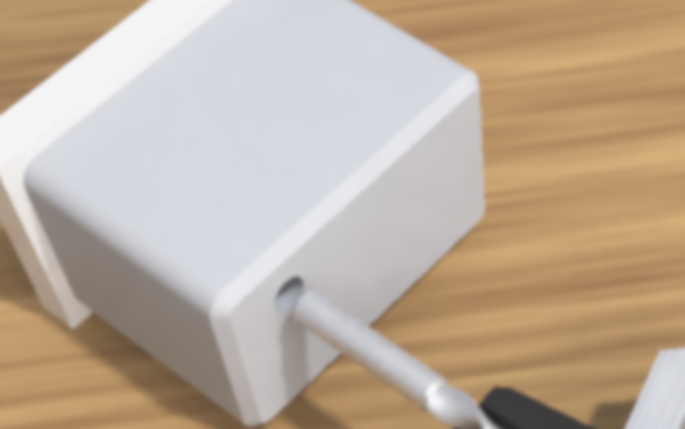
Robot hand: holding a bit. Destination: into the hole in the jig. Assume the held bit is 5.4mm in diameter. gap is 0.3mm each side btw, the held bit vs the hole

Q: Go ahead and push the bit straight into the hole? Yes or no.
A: Yes. It's lined up and straight, so guide it straight in.
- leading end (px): [303, 304]
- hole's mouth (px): [288, 294]
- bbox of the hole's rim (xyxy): [274, 276, 303, 312]
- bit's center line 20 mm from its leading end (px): [405, 374]
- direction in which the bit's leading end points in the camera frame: [-0.77, -0.55, 0.33]
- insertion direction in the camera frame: [-0.77, -0.55, 0.33]
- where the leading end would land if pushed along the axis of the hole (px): [288, 293]
